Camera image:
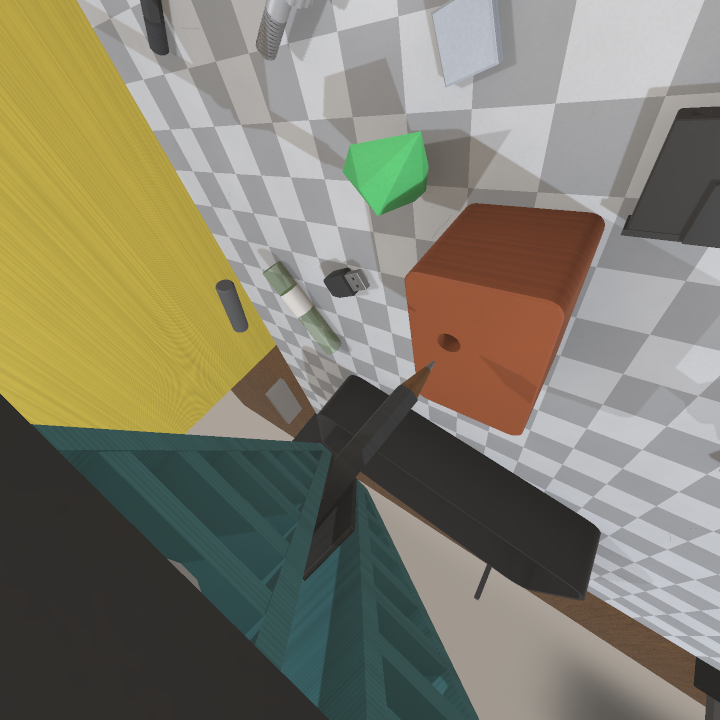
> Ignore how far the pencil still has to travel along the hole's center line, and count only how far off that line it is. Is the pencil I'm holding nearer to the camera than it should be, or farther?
It's nearer than it should be.

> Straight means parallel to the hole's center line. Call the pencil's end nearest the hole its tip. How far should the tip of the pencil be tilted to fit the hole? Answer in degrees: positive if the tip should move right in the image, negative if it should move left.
-5.2°
